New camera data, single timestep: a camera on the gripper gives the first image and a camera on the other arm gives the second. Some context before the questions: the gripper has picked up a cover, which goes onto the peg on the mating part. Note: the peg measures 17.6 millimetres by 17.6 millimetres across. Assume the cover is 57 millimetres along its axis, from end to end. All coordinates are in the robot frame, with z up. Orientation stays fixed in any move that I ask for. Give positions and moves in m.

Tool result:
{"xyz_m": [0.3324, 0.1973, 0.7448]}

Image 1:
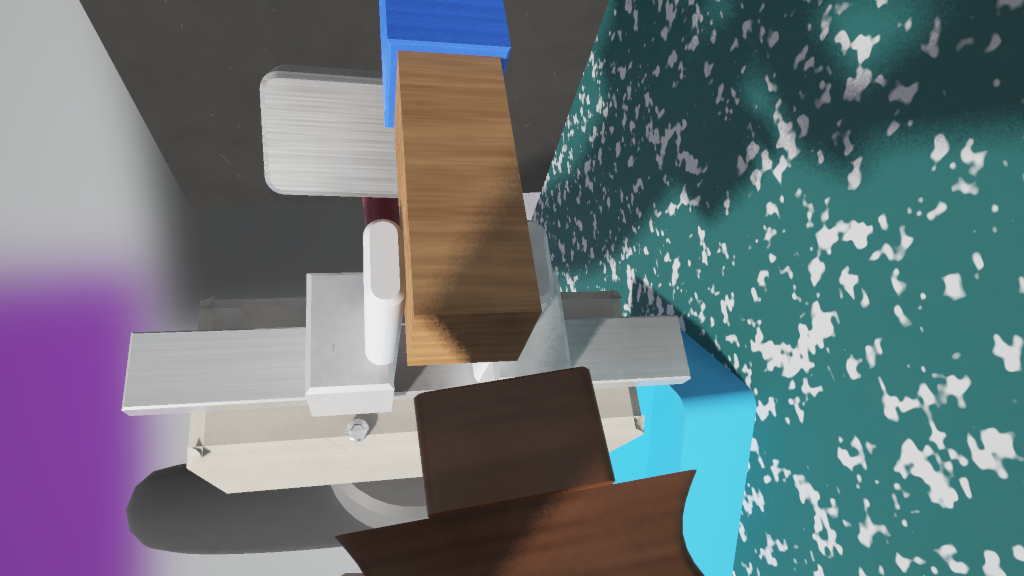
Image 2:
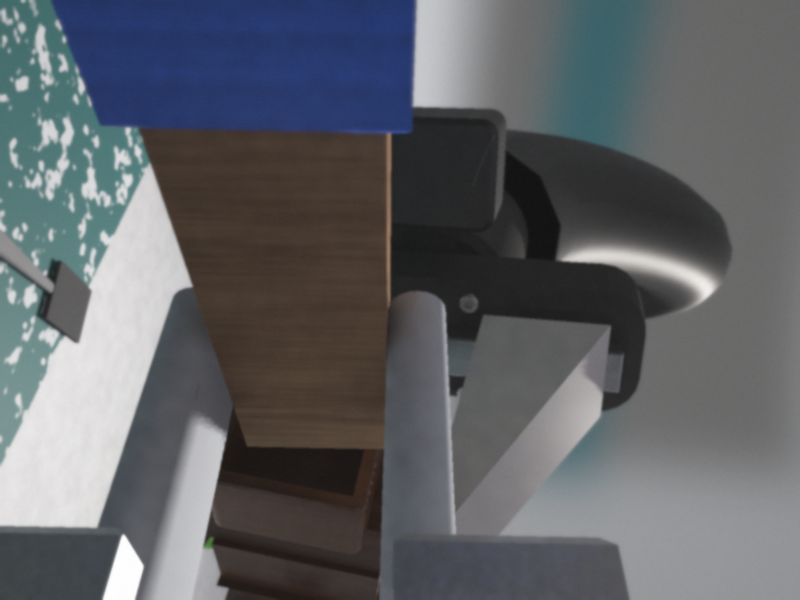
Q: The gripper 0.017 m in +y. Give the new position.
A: [0.3324, 0.2143, 0.7448]
